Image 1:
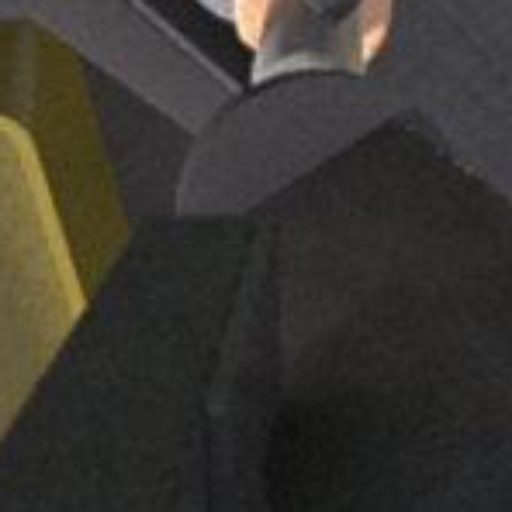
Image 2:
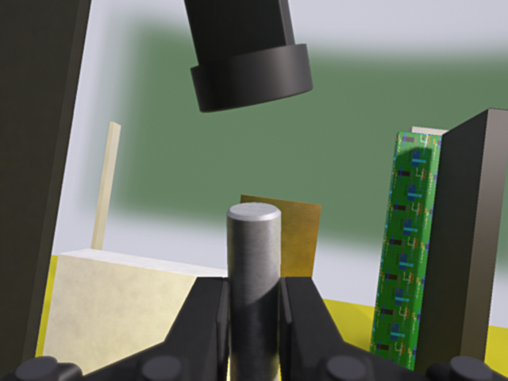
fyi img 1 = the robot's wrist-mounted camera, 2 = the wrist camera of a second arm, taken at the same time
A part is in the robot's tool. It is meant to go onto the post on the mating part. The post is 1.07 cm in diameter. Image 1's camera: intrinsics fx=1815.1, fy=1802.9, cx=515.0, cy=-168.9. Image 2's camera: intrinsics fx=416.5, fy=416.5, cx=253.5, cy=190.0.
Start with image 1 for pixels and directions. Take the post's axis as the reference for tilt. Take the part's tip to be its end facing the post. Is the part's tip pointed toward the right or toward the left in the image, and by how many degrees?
Toward the left, 6°

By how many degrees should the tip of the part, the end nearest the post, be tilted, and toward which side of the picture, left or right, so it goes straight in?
6° to the right

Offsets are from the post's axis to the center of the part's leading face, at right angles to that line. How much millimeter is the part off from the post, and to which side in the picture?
1.0 mm to the right

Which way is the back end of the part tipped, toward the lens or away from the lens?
Toward the lens

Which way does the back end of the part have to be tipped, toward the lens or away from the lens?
Away from the lens

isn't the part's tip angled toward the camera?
no

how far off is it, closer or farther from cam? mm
farther, 1.7 mm

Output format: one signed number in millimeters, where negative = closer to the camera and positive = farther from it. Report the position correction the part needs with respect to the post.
-1.7
